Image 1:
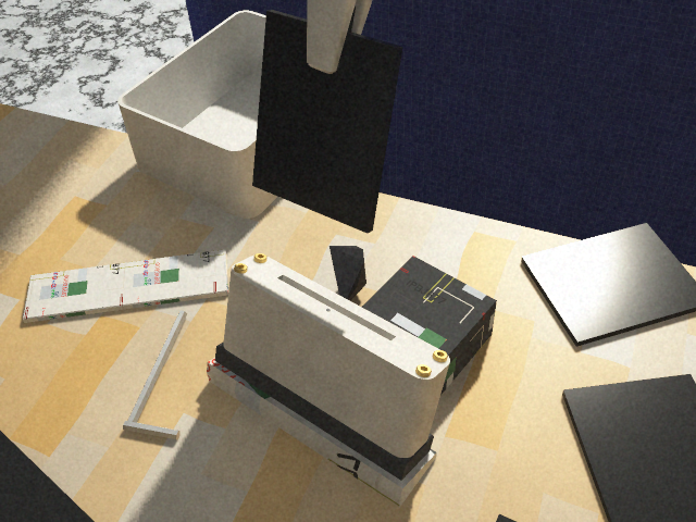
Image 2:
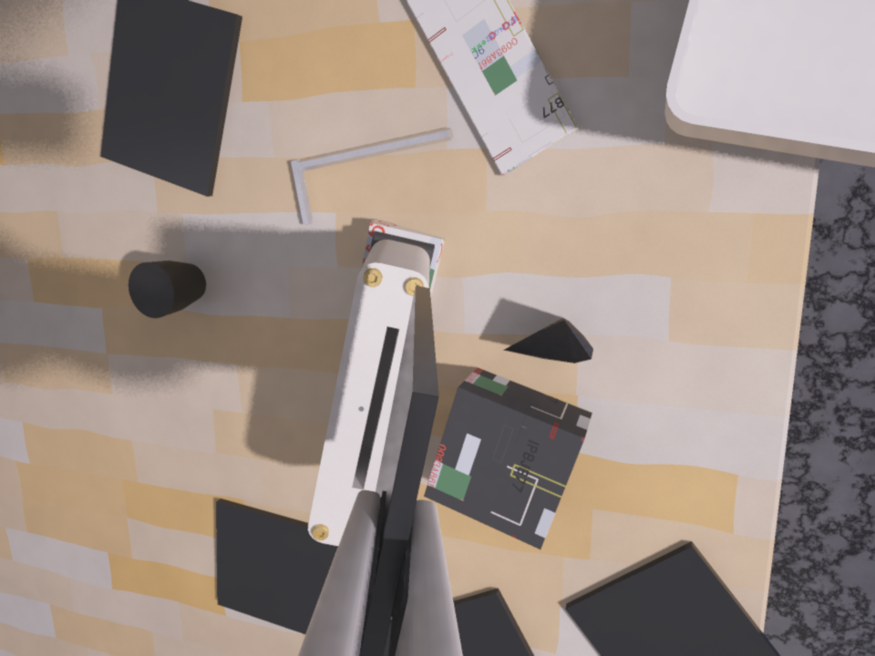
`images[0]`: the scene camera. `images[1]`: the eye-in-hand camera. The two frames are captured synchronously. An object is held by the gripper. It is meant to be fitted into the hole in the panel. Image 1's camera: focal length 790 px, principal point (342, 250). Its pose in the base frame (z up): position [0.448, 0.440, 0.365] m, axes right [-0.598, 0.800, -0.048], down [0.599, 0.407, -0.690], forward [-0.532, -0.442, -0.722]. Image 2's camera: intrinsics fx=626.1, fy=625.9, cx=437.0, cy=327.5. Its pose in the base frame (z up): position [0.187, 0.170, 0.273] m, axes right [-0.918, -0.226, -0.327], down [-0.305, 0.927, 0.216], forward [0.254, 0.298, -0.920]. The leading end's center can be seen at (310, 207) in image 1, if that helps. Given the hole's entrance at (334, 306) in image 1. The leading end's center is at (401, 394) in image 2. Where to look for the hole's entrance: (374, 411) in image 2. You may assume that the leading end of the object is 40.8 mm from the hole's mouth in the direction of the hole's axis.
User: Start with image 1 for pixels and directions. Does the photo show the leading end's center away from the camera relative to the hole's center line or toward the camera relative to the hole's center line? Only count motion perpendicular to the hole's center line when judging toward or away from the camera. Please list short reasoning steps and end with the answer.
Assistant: Image 1: leading end at (310, 207), hole at (334, 306)
Image 2: leading end at (401, 394), hole at (374, 411)
Let g be the gap along the axis, d the offset away from image 1's camera, and s the offset to the right in image 1
s ≈ -19.8 mm
In image 1 it looks 44.9 mm out along the axis: 0.83 g + 0.56 d + 0.02 s = 44.9
In image 2 it looks 7.0 mm across the axis (right is positive): 0.85 d + 0.53 s = 7.0
Solving: g = 40.7 mm, d = 20.6 mm
So: Away

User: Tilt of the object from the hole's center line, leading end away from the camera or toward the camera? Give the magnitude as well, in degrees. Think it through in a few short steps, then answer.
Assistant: Leading end at (310, 207)
50 mm back along its center line: (322, 109)
If it were straight, that would be at (325, 111)
The difference has a component of 1.4 px away from the camera
At about 0.77 px/mm, that's 1.4 / 0.77 = 1.8 mm
Its back end leans asin(1.8 / 50) = 2° that way, so its leading end points toward the camera
So: Toward, 2°

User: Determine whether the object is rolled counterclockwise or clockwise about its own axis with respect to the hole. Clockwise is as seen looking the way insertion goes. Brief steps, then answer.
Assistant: Across its leading end, its midline runs from (255, 184) to (370, 232)
Matched to the hole, that would run from (256, 184) to (369, 233)
So it's rolled about 2° counterclockwise
So: Counterclockwise

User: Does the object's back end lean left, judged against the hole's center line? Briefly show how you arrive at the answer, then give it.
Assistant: Leading end at (310, 207)
50 mm back along its center line: (322, 109)
If it were straight, that would be at (325, 111)
The difference has a component of 3.5 px left
At about 2.19 px/mm, that's 3.5 / 2.19 = 1.6 mm
Its back end leans asin(1.6 / 50) = 2° that way, so its leading end points right
So: Yes
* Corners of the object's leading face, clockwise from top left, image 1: (252, 186), (257, 183), (372, 230), (367, 233)
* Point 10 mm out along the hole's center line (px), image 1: (337, 289)
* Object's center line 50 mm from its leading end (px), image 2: (395, 472)
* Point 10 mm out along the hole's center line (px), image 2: (372, 423)
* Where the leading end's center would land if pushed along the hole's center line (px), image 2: (407, 349)
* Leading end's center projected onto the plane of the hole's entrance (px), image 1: (299, 277)

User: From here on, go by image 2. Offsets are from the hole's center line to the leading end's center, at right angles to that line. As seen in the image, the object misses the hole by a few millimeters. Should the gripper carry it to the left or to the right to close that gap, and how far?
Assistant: To the left, 8.0 mm

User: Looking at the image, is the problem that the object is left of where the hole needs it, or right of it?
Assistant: It's right of it.
